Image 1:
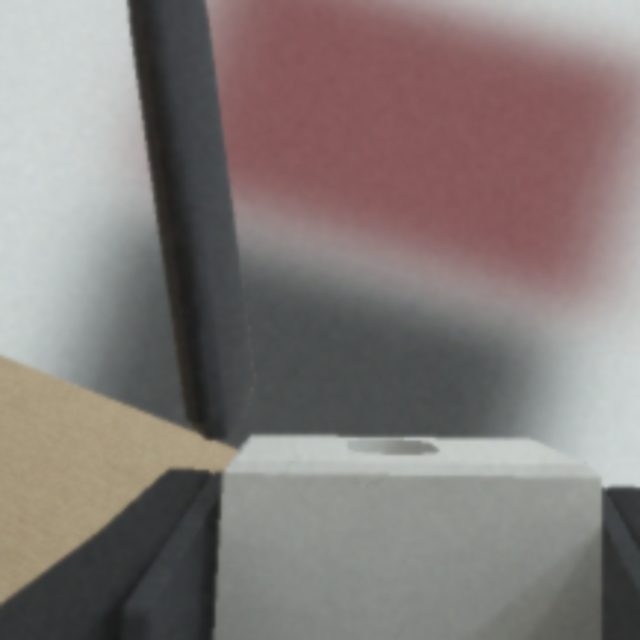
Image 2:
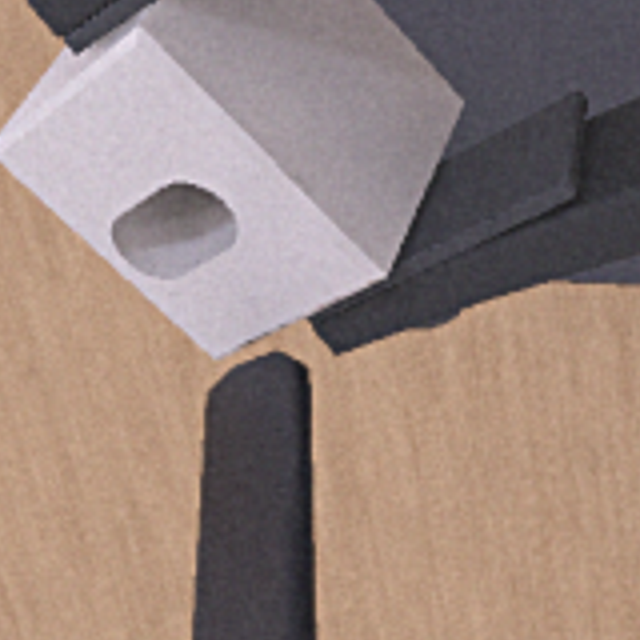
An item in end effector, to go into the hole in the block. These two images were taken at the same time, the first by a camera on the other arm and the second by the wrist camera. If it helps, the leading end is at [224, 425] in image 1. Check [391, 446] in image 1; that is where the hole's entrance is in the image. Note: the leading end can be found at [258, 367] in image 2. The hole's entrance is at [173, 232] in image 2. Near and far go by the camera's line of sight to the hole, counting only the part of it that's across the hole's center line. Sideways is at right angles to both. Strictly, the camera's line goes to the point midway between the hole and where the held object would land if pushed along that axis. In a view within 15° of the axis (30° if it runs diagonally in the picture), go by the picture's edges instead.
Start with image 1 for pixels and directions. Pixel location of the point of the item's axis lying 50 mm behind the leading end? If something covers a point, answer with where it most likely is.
[174, 50]
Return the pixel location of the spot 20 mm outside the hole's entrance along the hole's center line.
[395, 290]
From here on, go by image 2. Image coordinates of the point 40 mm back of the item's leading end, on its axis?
[254, 597]
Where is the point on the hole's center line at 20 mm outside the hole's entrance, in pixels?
[107, 343]
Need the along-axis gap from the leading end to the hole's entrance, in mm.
1.8 mm
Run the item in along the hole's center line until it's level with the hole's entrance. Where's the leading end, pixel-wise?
[262, 358]
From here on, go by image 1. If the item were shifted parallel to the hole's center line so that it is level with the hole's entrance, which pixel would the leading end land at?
[224, 439]
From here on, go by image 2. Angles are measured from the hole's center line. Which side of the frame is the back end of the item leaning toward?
Right
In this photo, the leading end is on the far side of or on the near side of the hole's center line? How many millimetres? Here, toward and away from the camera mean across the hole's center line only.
far side, 13.5 mm
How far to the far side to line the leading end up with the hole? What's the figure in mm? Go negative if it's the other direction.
-13.5
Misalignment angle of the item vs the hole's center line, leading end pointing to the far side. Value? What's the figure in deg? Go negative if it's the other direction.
15
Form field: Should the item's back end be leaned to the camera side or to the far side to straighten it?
The back end should be leaned 15° to the far side.
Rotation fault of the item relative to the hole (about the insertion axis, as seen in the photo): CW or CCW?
CW
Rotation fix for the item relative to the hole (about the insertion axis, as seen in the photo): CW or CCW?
CCW
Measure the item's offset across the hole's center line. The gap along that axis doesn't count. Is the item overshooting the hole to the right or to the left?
right
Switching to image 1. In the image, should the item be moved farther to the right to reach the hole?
Yes
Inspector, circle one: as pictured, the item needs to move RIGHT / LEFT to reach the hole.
Right
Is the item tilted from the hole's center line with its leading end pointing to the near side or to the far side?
far side
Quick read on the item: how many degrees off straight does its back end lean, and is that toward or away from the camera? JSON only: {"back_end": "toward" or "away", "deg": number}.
{"back_end": "toward", "deg": 20}
